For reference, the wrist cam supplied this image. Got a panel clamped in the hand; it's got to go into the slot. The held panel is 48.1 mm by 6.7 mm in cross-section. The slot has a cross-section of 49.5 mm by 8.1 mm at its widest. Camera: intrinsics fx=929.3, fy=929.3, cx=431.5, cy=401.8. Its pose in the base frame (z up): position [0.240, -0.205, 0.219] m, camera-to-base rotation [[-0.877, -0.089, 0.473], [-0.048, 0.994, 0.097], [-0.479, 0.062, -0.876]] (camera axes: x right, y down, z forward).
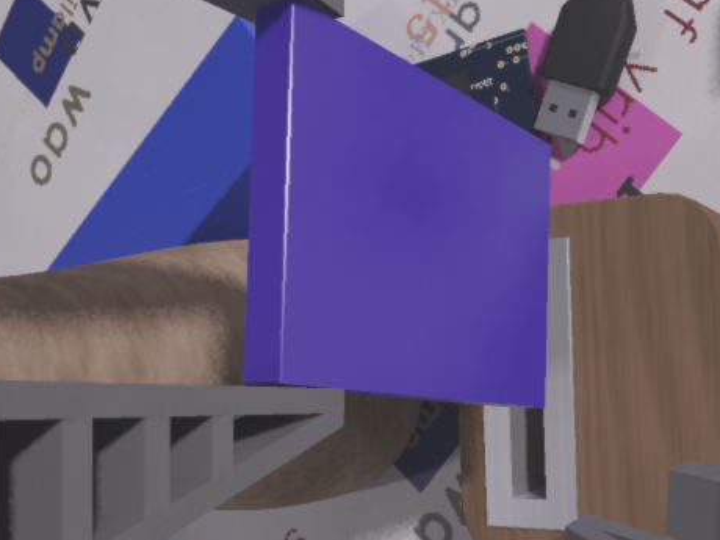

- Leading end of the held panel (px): (532, 277)
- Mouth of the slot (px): (525, 386)
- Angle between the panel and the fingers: 6 deg
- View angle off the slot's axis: 23 deg
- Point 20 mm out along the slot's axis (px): (486, 391)
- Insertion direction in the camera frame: [0.48, -0.06, 0.88]
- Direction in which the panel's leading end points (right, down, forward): [0.57, 0.05, 0.82]
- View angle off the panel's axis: 31 deg
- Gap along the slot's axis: 27 mm
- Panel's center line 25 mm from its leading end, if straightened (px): (472, 268)
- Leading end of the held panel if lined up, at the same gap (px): (470, 393)
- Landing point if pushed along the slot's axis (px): (582, 284)

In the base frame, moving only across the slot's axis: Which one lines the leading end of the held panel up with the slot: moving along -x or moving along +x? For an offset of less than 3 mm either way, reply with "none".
+x

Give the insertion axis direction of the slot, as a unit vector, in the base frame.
[0.00, 0.00, -1.00]

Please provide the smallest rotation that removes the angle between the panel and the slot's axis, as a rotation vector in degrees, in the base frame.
[-6, -7, 0]

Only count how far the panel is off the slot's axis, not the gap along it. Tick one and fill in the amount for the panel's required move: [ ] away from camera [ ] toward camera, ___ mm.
Away from camera, 13 mm

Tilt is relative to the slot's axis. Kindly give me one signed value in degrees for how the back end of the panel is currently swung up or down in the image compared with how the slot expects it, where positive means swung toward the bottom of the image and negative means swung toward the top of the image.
-6°

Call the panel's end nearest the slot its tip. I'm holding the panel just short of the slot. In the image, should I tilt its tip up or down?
Up

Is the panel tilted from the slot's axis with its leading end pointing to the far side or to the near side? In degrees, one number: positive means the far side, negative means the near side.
-7

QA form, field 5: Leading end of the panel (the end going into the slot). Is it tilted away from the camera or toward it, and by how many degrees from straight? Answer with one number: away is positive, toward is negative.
-7°

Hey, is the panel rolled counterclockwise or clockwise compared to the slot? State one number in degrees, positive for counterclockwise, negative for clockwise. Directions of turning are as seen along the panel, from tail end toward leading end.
0
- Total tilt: 9 deg
